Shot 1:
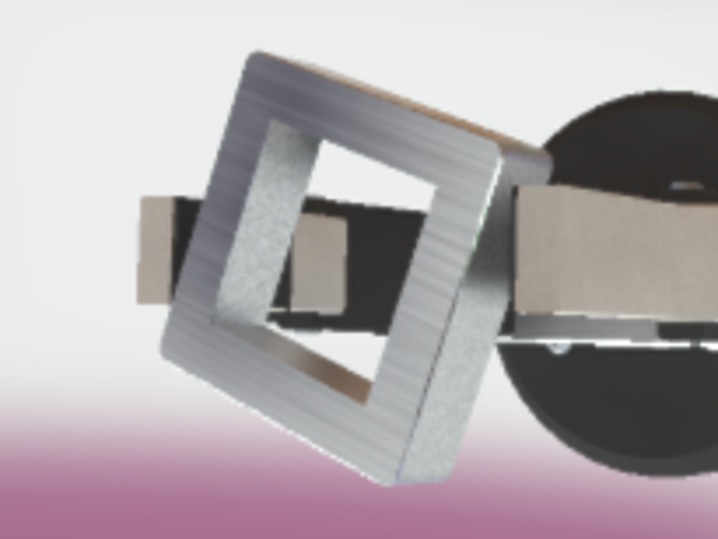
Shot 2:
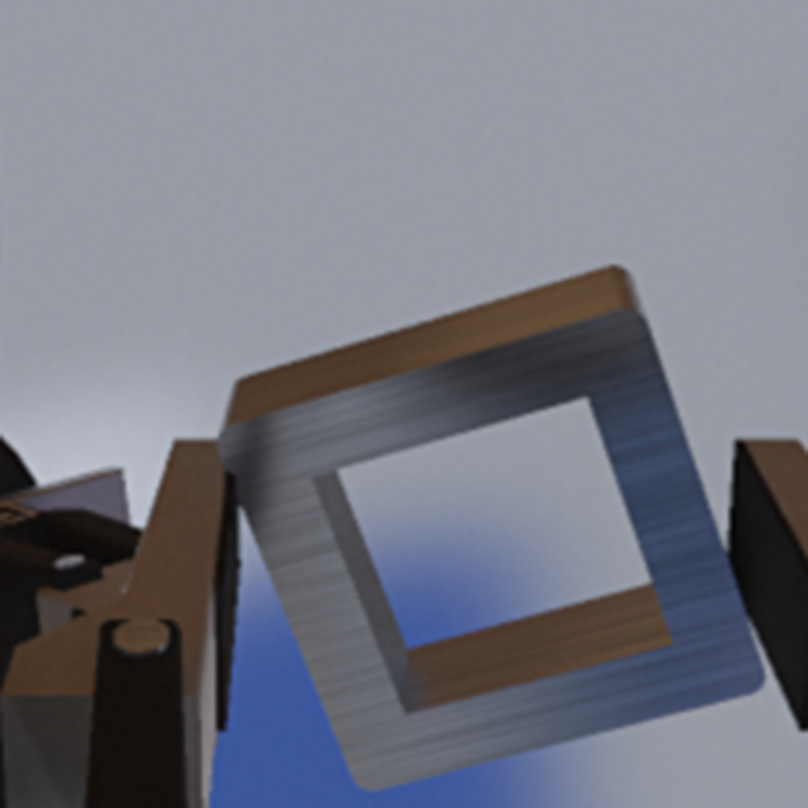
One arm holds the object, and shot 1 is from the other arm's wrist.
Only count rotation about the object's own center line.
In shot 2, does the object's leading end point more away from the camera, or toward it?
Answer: away
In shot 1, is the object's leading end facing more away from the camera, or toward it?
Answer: toward
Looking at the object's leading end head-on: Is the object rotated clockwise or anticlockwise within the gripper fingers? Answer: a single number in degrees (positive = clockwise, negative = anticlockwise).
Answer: 20
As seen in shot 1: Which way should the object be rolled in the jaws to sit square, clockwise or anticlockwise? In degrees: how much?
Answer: anticlockwise, 20°
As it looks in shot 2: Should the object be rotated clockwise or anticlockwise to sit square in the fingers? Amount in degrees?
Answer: clockwise, 20°
